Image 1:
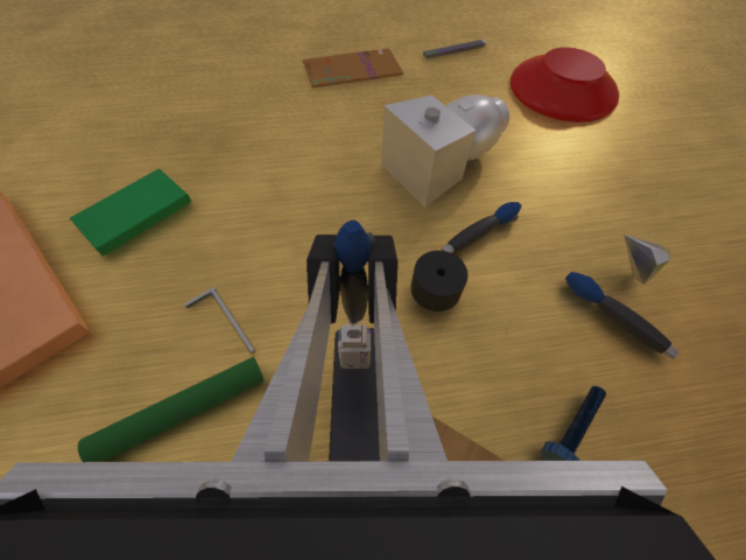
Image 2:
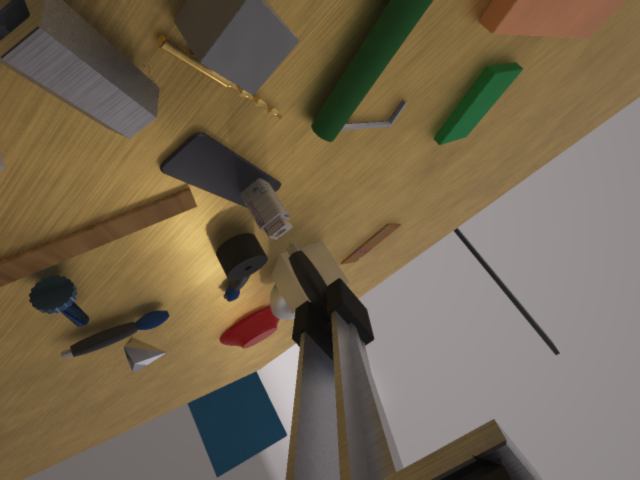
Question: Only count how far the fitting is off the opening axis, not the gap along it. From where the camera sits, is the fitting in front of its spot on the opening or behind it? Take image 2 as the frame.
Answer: behind
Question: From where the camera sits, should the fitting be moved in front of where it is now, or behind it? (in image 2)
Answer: in front
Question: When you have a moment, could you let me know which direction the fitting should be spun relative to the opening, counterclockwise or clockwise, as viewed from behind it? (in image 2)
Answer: Clockwise
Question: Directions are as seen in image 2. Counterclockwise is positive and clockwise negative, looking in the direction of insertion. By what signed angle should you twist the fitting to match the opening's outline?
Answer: -27°
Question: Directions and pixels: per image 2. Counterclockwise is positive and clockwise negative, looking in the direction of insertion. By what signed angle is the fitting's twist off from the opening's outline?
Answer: +27°
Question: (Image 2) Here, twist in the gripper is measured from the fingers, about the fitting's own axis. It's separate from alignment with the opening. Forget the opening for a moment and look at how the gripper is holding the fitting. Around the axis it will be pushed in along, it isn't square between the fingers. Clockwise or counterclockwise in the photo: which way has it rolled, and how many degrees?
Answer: counterclockwise, 27 degrees
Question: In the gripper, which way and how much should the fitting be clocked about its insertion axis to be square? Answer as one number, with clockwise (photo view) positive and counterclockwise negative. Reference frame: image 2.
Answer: 27°
